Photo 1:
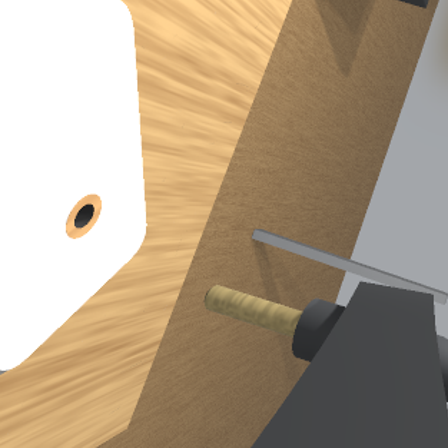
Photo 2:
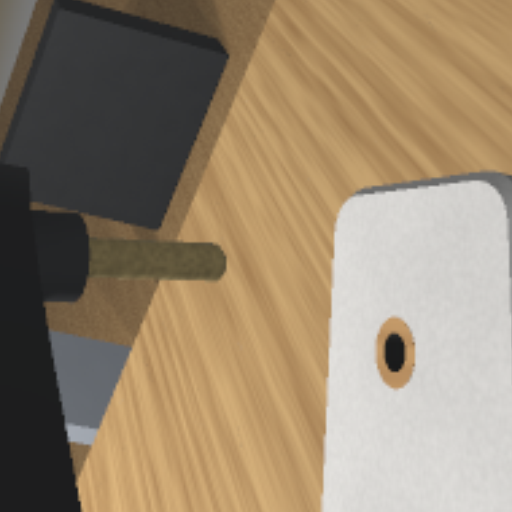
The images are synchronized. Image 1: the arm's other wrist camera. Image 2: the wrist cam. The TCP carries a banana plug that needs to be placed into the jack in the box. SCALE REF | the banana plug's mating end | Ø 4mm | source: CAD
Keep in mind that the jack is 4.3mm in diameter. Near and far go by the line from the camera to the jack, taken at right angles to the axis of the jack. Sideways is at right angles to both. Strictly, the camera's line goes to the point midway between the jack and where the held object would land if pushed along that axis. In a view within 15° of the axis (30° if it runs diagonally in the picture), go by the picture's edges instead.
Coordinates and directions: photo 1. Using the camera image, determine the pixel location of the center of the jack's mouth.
[84, 216]
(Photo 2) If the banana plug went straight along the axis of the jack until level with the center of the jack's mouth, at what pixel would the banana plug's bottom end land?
[408, 305]
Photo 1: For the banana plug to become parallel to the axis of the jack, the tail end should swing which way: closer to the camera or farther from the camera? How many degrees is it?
Farther, 10.2 deg
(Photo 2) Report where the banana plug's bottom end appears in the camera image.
[220, 262]
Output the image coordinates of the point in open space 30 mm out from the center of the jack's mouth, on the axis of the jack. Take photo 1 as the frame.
[249, 274]
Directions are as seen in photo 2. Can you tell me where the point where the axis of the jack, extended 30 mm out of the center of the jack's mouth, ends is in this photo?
[162, 301]
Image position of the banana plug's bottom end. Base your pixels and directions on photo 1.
[210, 296]
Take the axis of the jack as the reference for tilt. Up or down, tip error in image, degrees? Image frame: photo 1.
Down 2.0°
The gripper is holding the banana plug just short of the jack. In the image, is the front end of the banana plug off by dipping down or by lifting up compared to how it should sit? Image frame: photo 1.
down
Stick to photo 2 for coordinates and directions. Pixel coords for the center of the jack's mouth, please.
[394, 352]
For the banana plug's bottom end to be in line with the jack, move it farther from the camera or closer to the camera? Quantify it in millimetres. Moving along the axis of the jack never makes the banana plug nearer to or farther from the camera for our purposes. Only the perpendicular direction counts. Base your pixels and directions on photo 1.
Closer, 2.7 mm
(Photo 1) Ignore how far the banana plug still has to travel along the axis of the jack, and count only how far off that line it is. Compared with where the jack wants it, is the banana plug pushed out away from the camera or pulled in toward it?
Pushed out
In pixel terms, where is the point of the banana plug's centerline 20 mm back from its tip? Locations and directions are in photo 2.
[56, 255]
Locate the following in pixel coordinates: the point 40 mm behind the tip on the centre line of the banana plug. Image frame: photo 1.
[441, 370]
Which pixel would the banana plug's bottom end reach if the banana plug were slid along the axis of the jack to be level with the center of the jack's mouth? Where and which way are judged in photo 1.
[76, 248]
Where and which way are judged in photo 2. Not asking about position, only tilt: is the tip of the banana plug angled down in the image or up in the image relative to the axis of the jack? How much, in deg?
Up, 9.0 deg
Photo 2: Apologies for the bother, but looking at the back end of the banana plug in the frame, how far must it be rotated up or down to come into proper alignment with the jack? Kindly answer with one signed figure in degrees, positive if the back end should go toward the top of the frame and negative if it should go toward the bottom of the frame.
+9.0°
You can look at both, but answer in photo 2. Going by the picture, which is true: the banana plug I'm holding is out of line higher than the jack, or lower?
higher
